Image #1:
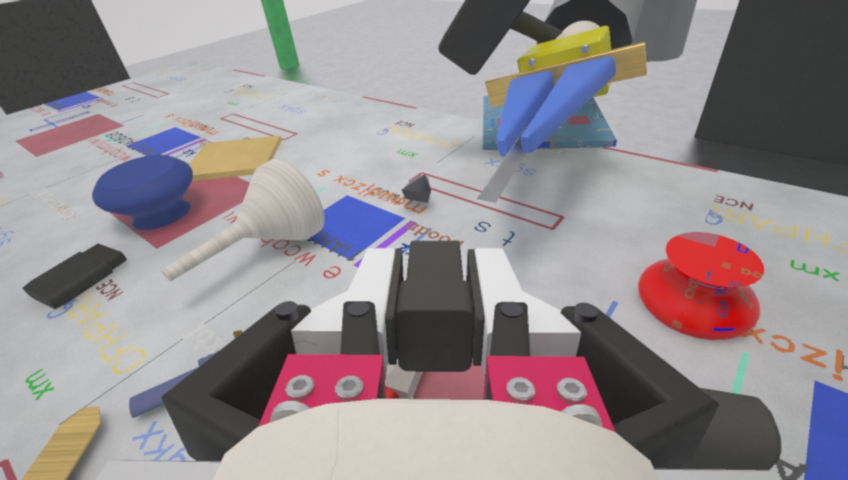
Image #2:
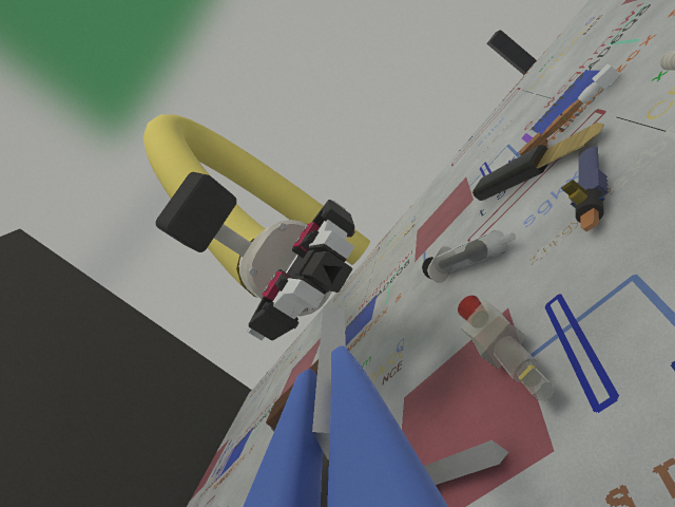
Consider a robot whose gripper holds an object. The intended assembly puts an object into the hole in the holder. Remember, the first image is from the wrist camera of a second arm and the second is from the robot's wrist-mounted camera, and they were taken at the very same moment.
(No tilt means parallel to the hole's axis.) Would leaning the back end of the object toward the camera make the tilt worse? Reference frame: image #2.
Yes
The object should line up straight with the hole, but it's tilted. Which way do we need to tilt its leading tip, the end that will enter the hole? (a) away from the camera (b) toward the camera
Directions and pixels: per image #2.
b
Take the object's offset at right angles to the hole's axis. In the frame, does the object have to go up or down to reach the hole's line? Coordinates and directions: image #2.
It has to go up in the frame.
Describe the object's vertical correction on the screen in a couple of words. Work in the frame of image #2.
Move it up
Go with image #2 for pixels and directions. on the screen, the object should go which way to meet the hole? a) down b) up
b
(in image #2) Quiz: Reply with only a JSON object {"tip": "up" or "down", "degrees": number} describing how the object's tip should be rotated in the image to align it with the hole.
{"tip": "down", "degrees": 19}
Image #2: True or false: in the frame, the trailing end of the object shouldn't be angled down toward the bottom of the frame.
True
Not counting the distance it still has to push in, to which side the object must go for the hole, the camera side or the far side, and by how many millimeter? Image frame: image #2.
To the far side, 10 mm.
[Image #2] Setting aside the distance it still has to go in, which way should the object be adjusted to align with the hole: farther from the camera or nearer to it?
Farther
